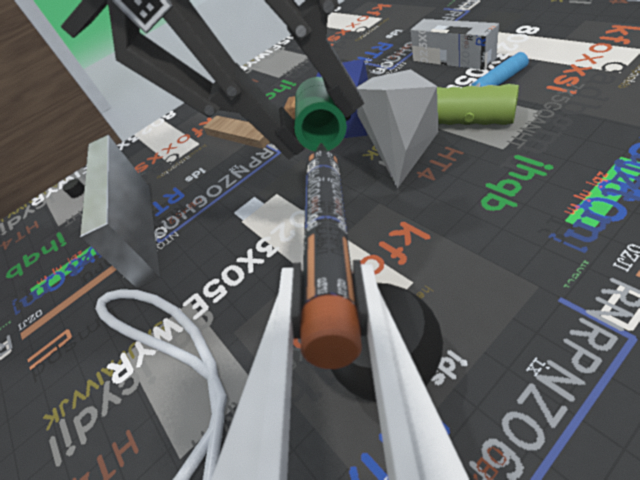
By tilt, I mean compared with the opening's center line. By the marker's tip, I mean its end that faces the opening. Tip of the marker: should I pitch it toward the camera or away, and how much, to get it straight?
Toward, 1.8°
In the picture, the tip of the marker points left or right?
right
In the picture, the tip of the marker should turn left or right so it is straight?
left
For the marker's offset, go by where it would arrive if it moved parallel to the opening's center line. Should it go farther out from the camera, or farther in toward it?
Farther in toward the camera, 5.6 mm.
